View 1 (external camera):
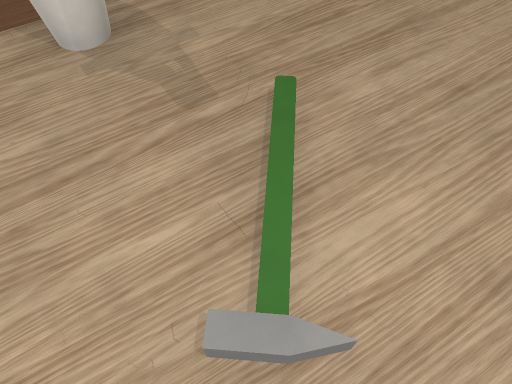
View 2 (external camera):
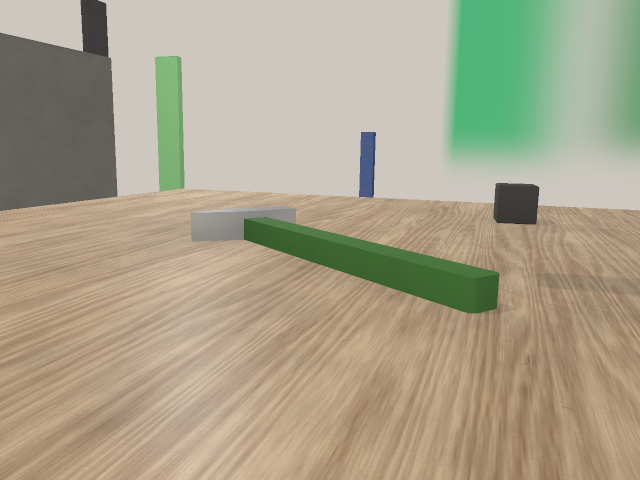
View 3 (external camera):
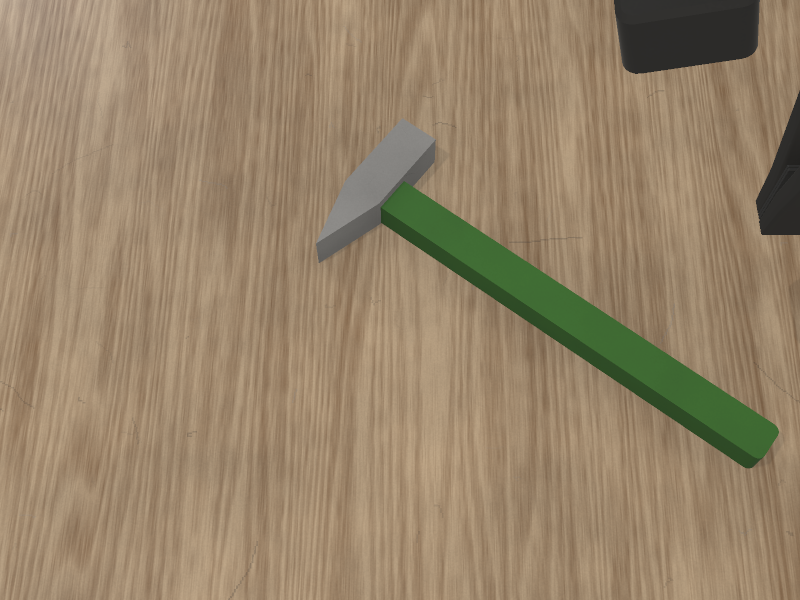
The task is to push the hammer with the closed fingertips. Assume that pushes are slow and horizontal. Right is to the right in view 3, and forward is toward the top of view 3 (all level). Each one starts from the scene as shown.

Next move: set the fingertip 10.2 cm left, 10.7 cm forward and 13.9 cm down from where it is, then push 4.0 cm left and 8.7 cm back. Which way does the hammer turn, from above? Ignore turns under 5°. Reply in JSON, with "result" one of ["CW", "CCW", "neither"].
{"result": "CW"}

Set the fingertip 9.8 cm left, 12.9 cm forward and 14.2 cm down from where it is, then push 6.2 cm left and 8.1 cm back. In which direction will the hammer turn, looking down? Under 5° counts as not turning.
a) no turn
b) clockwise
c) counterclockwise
b

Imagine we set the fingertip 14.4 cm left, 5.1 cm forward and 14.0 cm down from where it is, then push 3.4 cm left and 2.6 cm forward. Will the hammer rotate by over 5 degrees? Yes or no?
Yes

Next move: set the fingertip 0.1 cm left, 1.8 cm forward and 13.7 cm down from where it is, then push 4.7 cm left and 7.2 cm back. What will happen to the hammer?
It slides, and turns clockwise by about 25° (seen from above).

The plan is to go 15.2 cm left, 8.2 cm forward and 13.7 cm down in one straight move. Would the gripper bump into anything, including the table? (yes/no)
yes

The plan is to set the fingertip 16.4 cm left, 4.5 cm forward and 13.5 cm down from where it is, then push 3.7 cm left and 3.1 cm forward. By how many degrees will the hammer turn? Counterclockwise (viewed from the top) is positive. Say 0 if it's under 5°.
-28

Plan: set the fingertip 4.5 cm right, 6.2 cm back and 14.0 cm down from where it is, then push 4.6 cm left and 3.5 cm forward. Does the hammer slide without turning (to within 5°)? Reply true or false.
true
